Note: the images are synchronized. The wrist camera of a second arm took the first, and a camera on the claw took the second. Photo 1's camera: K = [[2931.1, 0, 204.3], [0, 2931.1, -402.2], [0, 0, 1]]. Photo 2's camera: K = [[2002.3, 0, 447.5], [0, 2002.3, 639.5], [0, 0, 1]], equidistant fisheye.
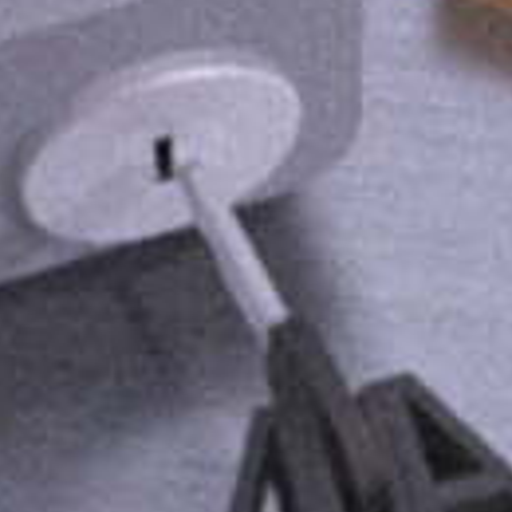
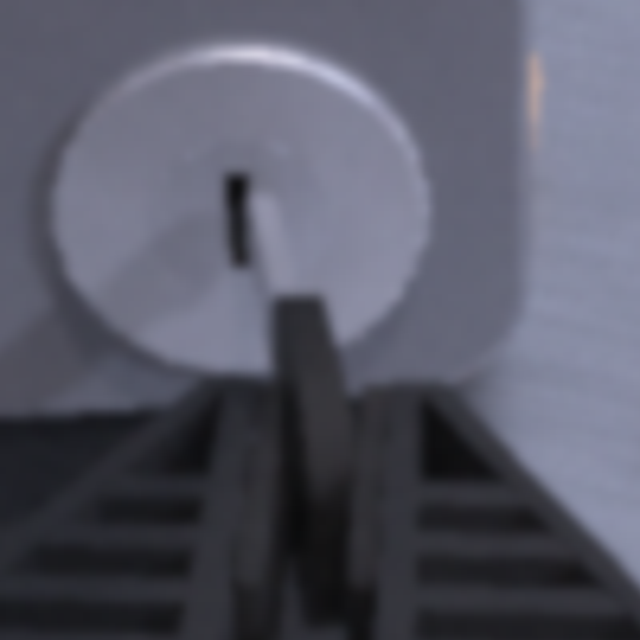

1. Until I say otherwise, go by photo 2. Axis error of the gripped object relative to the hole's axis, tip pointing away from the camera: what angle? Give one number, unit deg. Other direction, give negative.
1
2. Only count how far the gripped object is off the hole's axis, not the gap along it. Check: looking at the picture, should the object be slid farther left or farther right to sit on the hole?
Farther left
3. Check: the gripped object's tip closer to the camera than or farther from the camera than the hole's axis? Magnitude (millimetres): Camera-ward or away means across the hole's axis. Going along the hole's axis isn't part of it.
Closer, 1 mm
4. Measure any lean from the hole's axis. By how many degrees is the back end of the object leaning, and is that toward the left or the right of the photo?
7°, toward the right.
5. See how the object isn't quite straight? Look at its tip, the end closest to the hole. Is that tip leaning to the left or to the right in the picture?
Left
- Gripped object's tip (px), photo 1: (185,168)
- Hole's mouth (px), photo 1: (164,159)
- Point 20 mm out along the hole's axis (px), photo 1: (225,326)
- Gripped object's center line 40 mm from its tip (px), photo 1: (363,499)
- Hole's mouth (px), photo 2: (239,221)
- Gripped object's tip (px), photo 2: (258,225)
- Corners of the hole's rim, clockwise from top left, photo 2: (222,173), (249,171), (256,268), (230,269)
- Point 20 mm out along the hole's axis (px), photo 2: (235,360)
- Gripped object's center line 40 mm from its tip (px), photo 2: (330,535)
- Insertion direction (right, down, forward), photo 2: [-0.07, -0.67, 0.73]
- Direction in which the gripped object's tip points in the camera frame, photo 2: [-0.19, -0.66, 0.73]
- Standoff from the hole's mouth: 2 mm
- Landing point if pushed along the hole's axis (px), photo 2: (258,211)
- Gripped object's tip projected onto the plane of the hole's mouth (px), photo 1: (178,151)
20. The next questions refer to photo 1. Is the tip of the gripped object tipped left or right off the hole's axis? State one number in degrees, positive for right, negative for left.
-7
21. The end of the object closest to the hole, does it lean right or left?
It leans left.
